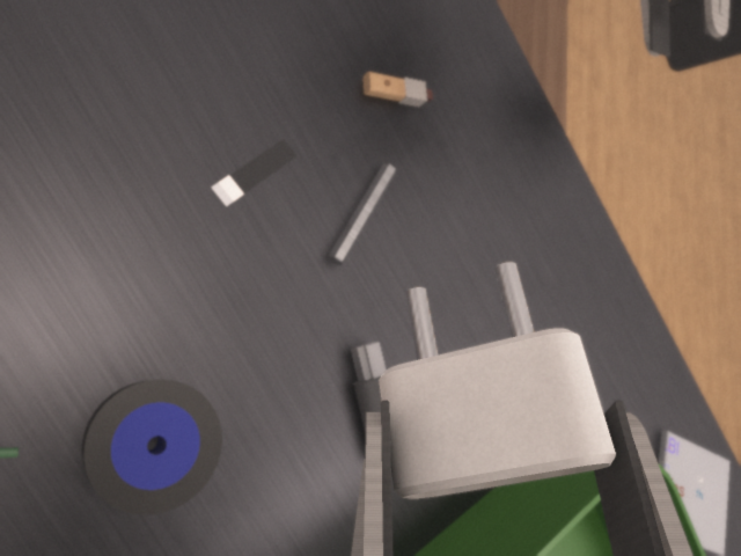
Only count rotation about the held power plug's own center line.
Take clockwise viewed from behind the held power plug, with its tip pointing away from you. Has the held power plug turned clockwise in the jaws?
No
